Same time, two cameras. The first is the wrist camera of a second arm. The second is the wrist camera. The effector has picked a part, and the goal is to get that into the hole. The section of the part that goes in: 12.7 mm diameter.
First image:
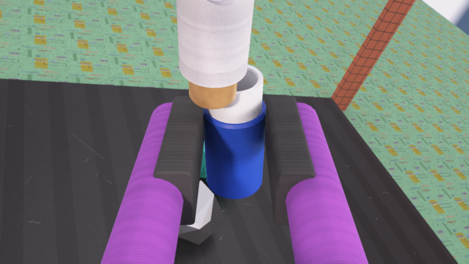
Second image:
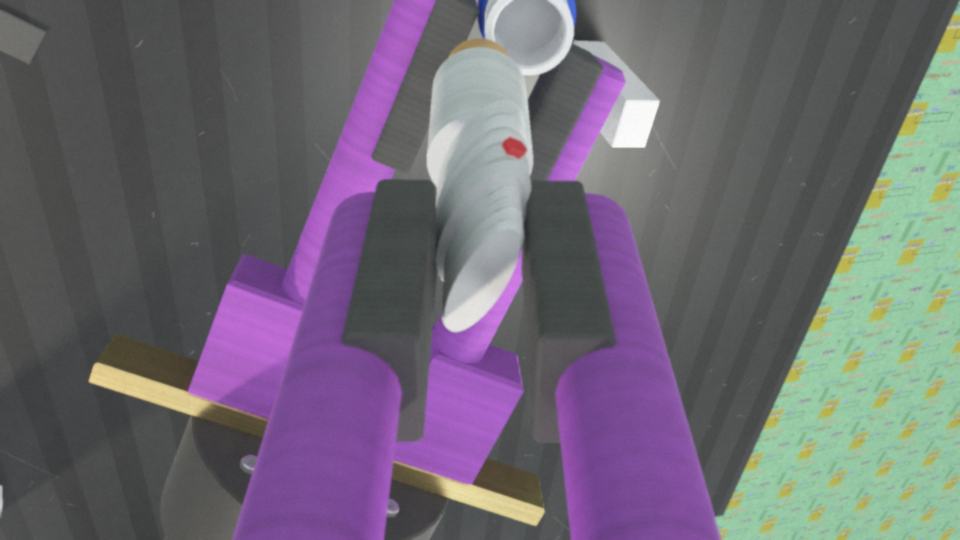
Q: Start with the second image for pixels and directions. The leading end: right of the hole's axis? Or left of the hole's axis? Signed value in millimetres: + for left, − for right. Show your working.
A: Leading end at [479, 68], hole at [529, 32]
Gap along the axis ≈ 1.1 mm
Pushed straight in, it lands at [479, 66]
Its miss has a component of 52.4 px left
Scale that way ≈ 5.22 px/mm
Offset = 52.4 / 5.22 = 10.0 mm
=> 10.0

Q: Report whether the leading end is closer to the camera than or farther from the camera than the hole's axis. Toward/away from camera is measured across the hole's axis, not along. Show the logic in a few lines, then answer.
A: The second image: leading end at [479, 68], hole at [529, 32]
The first image: leading end at [212, 94], hole at [234, 77]
Let g be the gap along the axis, d the offset away from the second image's camera, and s the offset to the right in the second image
s ≈ -10.0 mm
In the second image it looks 4.8 mm out along the axis: 0.28 g + 0.95 d + 0.1 s = 4.8
In the first image it looks -4.4 mm out along the axis: 0.85 g - 0.47 d + 0.26 s = -4.4
Solving: g = 1.1 mm, d = 5.8 mm
=> farther

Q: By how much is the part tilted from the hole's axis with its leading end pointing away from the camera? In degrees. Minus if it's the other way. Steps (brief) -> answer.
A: If it were straight, the part would be seen about 19° from end-on
It's seen about 26° from end-on
Its back end leans 26 - 19 = 7° farther from the camera, so its leading end points closer to the camera
=> -7
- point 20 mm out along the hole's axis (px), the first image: [234, 11]
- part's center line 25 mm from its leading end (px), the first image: [215, 10]
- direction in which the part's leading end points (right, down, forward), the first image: [-0.06, 0.69, 0.72]
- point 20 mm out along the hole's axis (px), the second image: [534, 66]
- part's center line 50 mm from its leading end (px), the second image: [480, 221]
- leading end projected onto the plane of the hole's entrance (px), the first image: [212, 97]

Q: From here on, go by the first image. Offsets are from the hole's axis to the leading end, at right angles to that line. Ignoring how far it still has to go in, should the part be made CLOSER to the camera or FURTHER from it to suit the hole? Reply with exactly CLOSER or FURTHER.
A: FURTHER

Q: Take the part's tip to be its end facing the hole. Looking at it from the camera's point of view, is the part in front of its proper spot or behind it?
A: front

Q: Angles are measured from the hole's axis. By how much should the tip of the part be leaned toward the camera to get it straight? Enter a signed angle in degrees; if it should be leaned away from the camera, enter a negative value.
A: 7°
